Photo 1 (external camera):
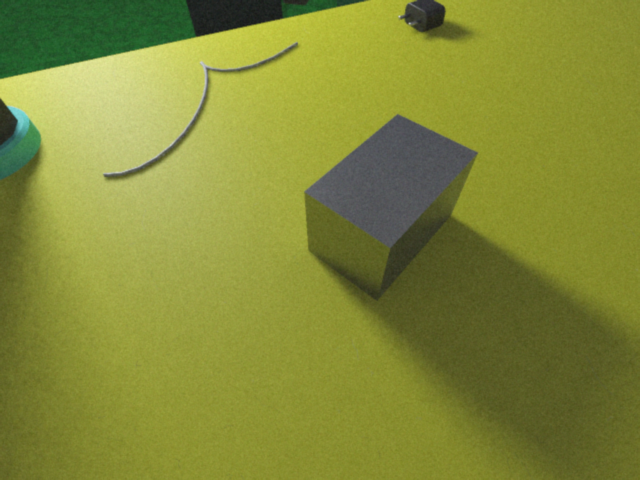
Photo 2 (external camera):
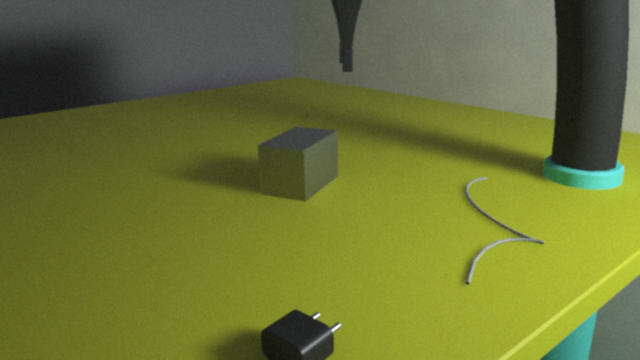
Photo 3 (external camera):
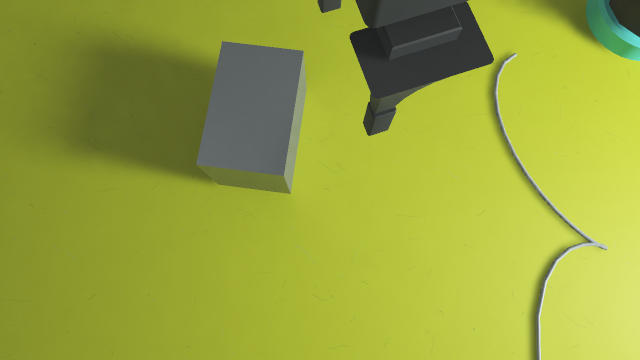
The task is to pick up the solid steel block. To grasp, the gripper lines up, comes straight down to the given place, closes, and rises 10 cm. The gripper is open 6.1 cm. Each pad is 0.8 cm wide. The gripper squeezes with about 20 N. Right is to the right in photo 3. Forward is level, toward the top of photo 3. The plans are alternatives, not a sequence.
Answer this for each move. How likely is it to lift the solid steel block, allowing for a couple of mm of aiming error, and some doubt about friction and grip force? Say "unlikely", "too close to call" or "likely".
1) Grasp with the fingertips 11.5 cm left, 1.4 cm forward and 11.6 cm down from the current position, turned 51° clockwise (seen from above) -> unlikely
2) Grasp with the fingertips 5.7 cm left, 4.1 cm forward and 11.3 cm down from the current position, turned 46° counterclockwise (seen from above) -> unlikely
